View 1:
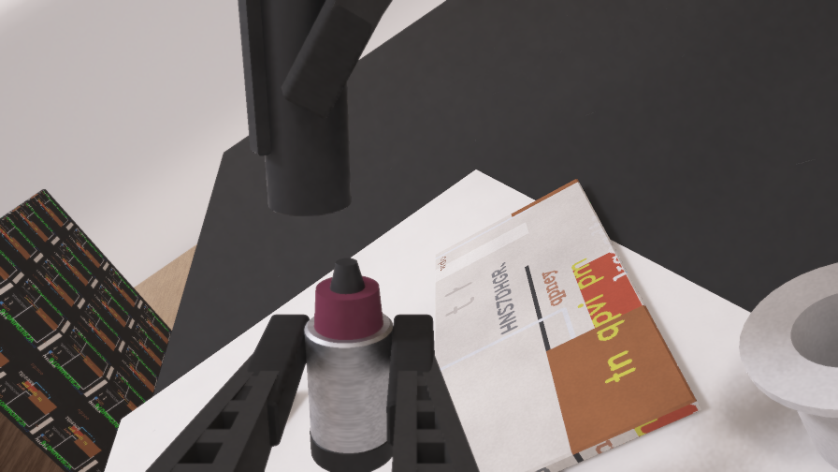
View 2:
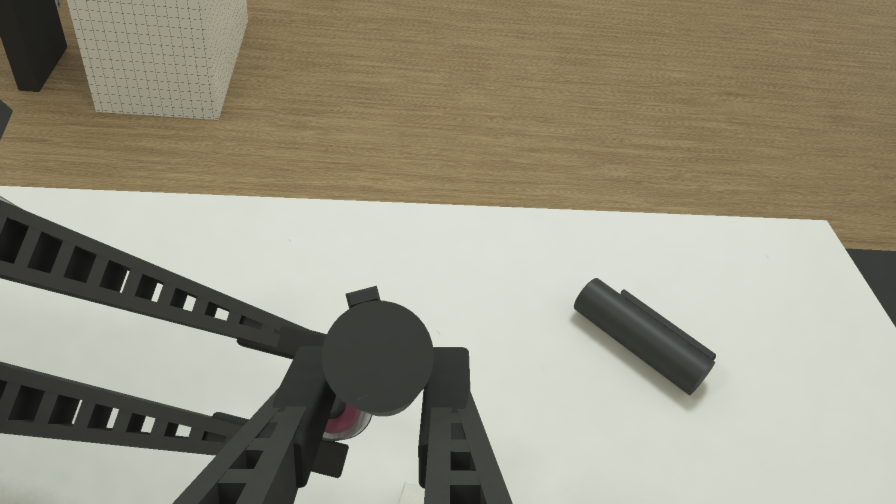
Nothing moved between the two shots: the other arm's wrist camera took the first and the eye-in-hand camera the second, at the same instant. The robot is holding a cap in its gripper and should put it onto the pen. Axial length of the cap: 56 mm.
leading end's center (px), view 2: (383, 378)
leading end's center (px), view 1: (310, 204)
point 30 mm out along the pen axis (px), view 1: (340, 99)
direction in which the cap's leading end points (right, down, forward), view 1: [0.00, 0.94, 0.33]
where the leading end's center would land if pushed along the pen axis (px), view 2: (384, 381)

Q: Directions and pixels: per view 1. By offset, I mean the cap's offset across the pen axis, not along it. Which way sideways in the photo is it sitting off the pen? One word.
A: left

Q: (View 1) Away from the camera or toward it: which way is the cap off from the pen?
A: away
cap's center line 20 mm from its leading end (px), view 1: (304, 102)
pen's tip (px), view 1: (346, 261)

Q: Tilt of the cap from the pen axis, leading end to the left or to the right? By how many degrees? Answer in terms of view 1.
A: 0°
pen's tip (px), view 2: (329, 403)
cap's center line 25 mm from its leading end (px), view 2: (381, 370)
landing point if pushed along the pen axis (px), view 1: (312, 242)
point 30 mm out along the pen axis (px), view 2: (316, 399)
